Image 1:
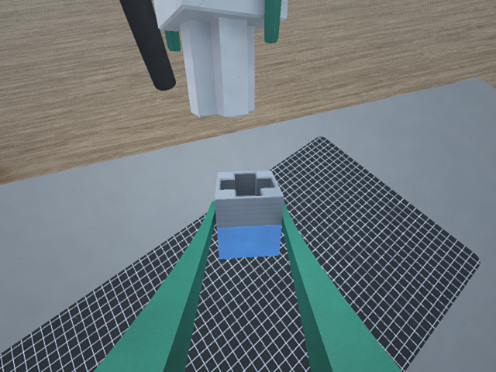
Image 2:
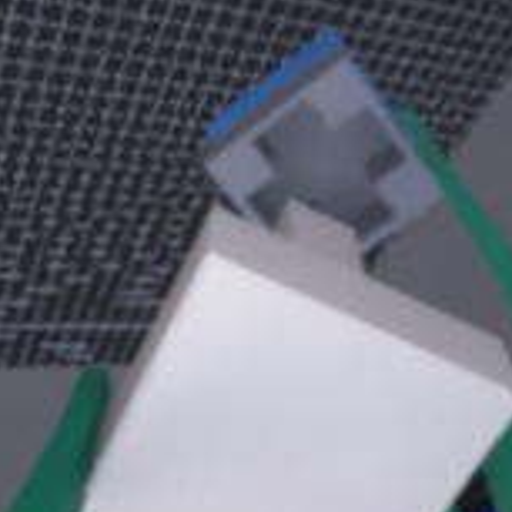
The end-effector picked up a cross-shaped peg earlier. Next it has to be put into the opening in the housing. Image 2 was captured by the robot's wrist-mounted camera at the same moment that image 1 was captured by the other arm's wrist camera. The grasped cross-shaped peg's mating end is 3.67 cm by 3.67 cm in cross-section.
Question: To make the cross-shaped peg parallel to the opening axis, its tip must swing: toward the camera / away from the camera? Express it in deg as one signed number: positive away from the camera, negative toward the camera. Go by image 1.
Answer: -1
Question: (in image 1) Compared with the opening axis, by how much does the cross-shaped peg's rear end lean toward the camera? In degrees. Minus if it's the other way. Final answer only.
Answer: 1
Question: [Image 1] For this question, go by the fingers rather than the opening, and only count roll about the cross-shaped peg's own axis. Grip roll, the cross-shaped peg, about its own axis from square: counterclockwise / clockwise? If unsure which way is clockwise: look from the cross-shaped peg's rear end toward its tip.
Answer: Clockwise
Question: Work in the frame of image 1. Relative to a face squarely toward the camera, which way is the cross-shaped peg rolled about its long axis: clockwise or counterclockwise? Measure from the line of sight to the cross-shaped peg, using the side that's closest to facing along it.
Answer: Counterclockwise
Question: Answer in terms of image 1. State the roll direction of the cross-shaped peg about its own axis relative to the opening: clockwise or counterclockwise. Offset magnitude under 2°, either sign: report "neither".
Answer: Counterclockwise
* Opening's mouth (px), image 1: [246, 182]
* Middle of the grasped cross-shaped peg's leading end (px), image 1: [223, 112]
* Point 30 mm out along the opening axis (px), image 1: [246, 142]
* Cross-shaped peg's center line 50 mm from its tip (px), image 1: [217, 12]
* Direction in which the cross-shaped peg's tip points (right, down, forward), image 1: [0.01, 0.89, 0.46]
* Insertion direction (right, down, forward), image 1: [0.00, 0.90, 0.44]
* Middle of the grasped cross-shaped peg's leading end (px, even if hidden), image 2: [280, 285]
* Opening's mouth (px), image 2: [325, 180]
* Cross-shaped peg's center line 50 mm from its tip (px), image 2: [287, 414]
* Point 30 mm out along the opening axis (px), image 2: [333, 219]
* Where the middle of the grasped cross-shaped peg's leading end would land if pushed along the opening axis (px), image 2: [277, 210]
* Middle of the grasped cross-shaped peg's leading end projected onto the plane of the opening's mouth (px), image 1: [226, 182]
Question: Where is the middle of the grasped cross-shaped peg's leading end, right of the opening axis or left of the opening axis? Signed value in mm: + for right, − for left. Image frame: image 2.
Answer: -13.3
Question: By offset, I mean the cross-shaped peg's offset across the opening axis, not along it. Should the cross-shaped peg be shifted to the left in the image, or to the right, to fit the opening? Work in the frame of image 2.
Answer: It should be shifted to the right.
